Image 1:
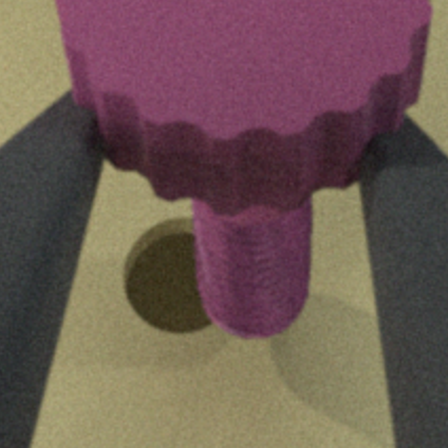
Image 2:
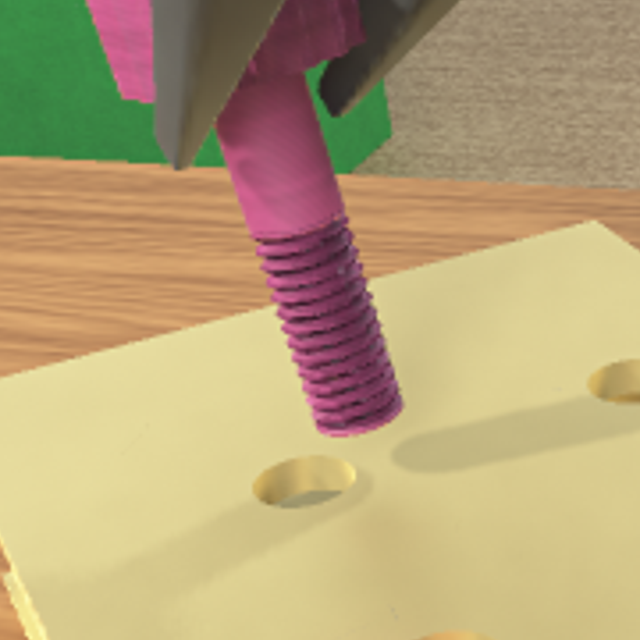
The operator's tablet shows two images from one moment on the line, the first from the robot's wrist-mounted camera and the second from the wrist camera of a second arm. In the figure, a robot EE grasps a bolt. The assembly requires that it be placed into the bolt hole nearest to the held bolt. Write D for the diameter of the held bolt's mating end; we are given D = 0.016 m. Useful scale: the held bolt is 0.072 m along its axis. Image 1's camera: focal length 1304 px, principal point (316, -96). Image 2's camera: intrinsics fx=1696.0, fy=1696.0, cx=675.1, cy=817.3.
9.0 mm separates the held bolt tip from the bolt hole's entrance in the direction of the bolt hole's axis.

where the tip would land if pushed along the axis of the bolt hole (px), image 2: (370, 464)
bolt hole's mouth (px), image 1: (182, 274)
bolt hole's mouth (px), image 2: (303, 481)
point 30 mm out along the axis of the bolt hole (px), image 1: (177, 201)
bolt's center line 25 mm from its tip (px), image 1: (252, 202)
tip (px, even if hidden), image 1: (254, 287)
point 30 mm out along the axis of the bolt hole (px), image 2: (265, 314)
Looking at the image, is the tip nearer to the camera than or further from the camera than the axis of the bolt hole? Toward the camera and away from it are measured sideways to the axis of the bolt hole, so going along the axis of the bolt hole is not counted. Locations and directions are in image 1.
nearer
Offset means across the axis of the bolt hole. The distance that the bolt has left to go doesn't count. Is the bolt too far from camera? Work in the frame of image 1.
No
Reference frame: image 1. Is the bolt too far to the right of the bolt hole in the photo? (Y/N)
Y
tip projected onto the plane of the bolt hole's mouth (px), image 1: (253, 306)
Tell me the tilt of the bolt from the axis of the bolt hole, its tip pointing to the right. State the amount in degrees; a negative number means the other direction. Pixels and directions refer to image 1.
2
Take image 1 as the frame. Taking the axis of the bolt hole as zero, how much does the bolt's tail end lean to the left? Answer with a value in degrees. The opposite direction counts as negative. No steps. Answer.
2
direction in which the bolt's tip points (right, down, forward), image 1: [-0.02, 0.66, 0.75]
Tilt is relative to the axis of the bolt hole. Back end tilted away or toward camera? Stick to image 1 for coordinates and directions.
away
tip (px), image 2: (360, 417)
